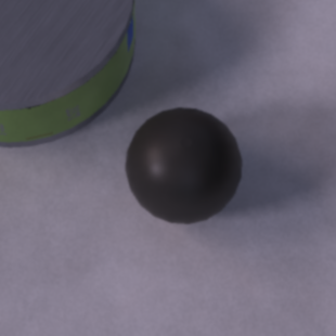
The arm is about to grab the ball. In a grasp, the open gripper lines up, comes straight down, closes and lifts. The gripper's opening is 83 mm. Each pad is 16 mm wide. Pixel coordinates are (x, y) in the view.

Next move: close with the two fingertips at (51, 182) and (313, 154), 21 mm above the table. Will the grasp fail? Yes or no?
No
